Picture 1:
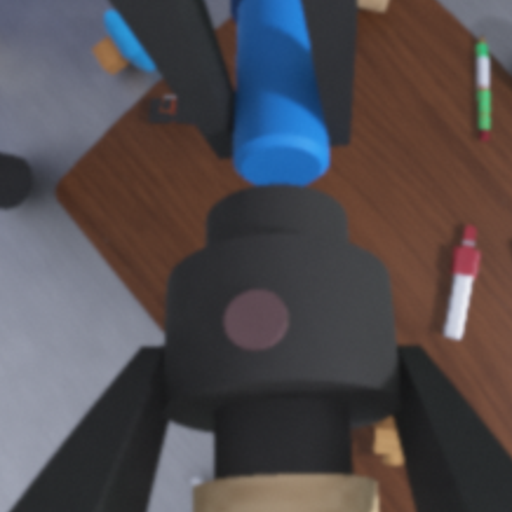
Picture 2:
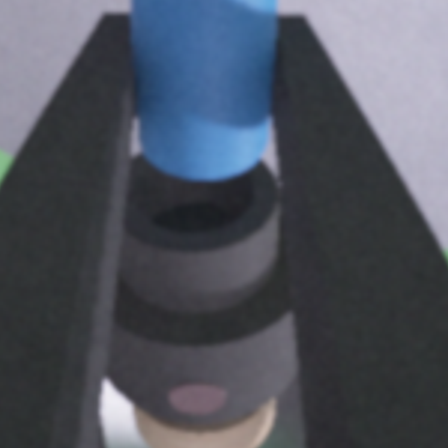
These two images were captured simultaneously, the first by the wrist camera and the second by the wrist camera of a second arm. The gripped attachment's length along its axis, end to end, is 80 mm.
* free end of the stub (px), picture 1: (281, 168)
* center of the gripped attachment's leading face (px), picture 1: (276, 222)
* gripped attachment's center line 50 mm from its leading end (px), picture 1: (282, 428)
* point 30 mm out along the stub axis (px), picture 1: (283, 279)
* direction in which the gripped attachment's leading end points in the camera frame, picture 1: [-0.03, -0.96, 0.28]
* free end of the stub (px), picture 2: (203, 142)
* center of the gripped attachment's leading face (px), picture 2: (193, 189)
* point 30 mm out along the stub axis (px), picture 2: (202, 250)
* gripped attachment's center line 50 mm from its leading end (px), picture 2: (199, 341)
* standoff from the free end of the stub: 14.1 mm
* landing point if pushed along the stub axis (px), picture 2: (193, 135)
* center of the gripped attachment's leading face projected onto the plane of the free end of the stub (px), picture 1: (275, 173)
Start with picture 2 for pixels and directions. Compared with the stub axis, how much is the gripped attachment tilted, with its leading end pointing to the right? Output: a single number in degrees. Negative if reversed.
-1.3
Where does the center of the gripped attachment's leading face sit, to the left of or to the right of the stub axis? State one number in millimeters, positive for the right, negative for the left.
-1.8
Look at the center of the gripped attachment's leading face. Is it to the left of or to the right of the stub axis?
left
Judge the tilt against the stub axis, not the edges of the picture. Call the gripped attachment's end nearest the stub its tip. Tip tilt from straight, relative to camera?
2.3° away from the camera.
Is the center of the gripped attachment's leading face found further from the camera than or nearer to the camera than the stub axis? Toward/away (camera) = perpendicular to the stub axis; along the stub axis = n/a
further
